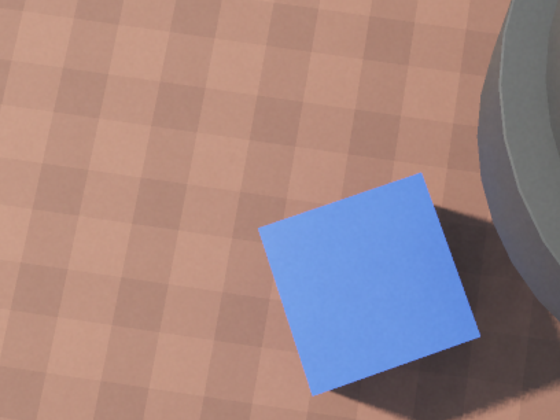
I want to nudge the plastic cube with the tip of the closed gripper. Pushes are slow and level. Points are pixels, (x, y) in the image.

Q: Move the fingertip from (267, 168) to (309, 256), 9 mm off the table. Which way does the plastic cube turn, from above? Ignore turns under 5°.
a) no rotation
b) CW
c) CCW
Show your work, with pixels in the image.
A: In the image, it goes mostly down.
The center of mass is at (369, 287).
The push's line passes left of the center of mass.
Pushing down, left of the center of mass, turns it counterclockwise.
Answer: c
